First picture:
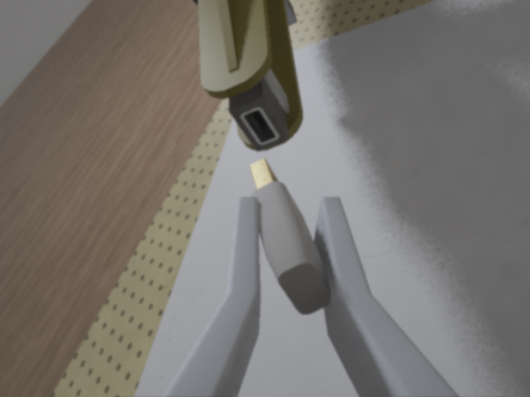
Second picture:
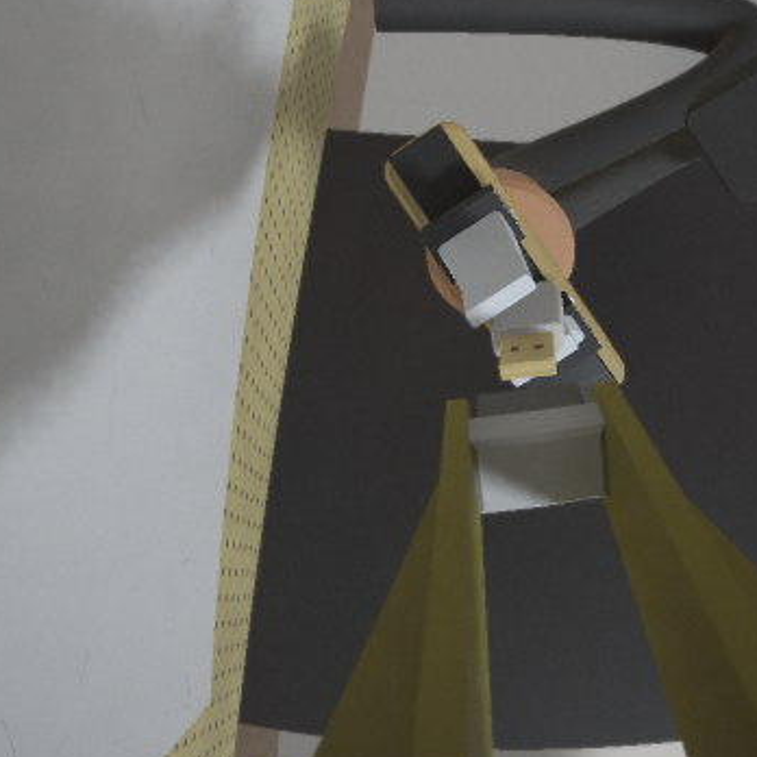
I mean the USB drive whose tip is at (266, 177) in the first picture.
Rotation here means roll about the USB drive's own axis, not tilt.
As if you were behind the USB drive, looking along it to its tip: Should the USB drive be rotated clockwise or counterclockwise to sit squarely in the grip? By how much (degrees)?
clockwise, 26°

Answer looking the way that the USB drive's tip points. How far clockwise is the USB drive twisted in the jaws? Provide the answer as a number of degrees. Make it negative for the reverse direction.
-26

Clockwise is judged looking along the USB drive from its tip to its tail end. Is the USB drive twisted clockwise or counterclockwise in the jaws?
clockwise
